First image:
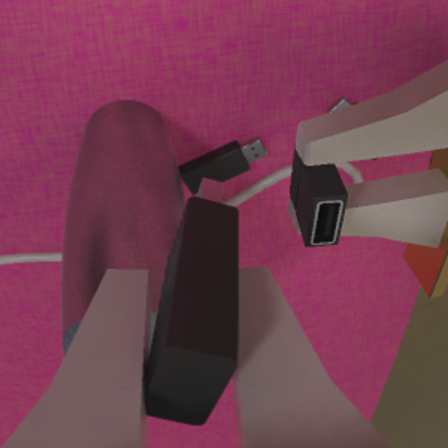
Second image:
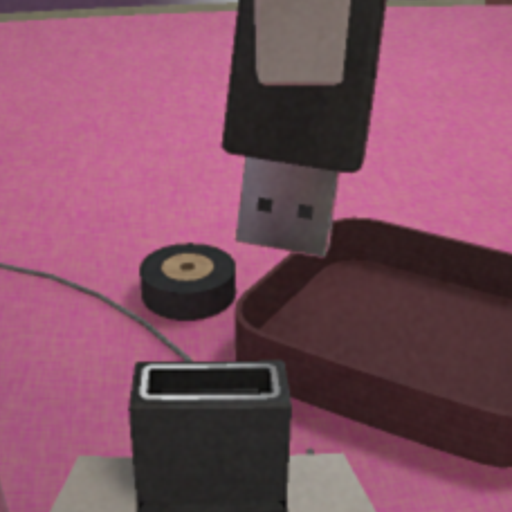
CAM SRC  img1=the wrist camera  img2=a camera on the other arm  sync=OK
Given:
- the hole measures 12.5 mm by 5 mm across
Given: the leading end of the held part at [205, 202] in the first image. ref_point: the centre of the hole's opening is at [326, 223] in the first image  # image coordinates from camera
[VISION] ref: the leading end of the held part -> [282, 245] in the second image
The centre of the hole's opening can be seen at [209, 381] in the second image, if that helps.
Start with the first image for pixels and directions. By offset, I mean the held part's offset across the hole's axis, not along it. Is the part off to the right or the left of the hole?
It's off to the left.

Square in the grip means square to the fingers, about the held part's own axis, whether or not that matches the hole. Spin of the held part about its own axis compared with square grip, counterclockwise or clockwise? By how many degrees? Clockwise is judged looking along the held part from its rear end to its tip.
clockwise, 16 degrees

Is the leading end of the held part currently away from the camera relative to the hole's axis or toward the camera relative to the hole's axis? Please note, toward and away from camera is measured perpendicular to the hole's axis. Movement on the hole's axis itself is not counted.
toward

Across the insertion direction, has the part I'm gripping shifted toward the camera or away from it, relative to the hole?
It has shifted toward the camera.

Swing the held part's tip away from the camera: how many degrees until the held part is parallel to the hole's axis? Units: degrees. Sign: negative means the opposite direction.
-8

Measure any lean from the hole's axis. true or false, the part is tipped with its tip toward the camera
false

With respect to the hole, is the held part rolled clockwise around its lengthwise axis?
yes

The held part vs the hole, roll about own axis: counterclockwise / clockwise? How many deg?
clockwise, 16 degrees

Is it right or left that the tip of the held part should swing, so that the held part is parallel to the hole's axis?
left
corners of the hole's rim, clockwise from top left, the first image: [319, 203], [340, 202], [332, 241], [312, 243]
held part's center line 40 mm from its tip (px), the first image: [190, 345]
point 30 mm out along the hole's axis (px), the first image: [360, 324]
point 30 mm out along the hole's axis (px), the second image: [207, 87]
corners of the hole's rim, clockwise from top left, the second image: [148, 368], [270, 367], [274, 394], [145, 395]
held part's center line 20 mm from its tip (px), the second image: [302, 95]
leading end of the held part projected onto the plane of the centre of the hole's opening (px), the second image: [281, 260]
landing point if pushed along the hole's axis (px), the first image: [205, 196]

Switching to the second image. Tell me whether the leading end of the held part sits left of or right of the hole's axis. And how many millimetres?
right, 8.0 mm

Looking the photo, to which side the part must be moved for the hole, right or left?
Left

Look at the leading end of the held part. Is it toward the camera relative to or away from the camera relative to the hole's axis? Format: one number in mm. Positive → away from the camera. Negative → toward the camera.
+28.5
